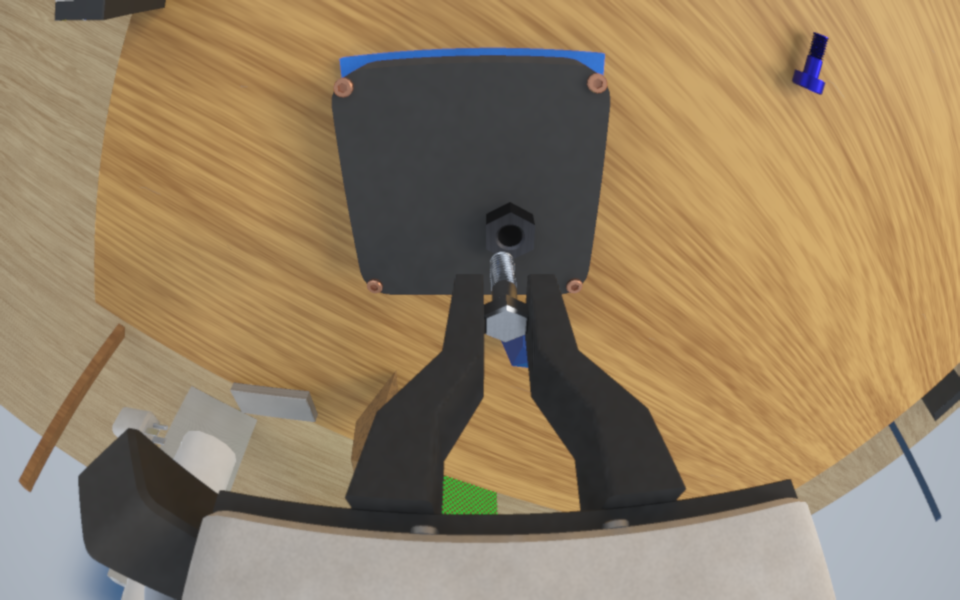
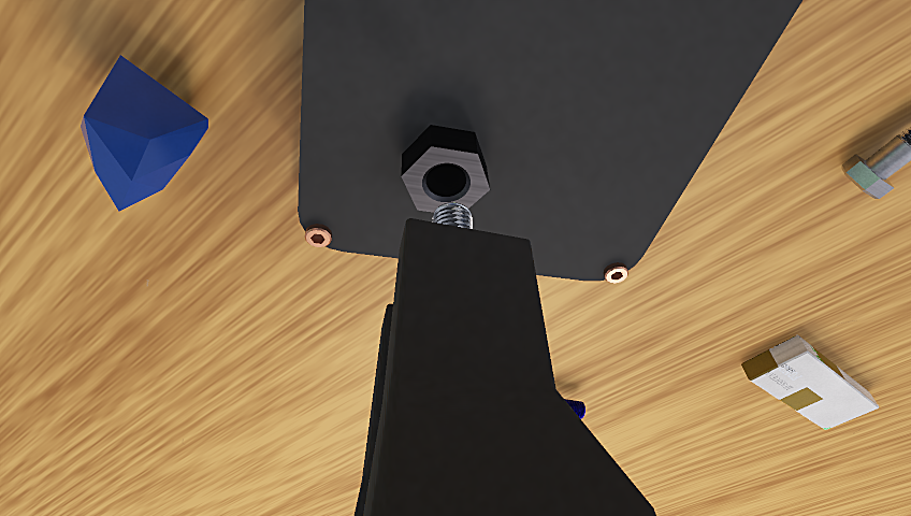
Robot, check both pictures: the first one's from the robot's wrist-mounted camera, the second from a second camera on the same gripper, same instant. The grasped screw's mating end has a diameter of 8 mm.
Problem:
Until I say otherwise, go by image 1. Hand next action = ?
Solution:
Tilt the grasped screw's back end 3.1 deg toward the viewer, pivoting on its tip. Shift the grasped screw 0.0033 m to the right. Then slide it straight in.
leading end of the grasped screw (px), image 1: [502, 261]
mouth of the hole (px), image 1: [510, 237]
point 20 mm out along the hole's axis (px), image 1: [512, 268]
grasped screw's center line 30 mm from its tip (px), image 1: [506, 325]
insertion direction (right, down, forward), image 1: [0.02, -0.62, 0.78]
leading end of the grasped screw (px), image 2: [452, 216]
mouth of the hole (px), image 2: [446, 183]
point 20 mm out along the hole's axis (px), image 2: [450, 244]
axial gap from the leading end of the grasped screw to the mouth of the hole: 0.0155 m
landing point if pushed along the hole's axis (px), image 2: [449, 171]
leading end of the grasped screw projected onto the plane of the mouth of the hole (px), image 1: [500, 237]

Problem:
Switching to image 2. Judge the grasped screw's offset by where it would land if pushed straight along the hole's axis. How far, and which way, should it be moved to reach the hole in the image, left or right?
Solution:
0.8 mm left

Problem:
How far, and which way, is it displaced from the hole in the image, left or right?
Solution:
0.8 mm right
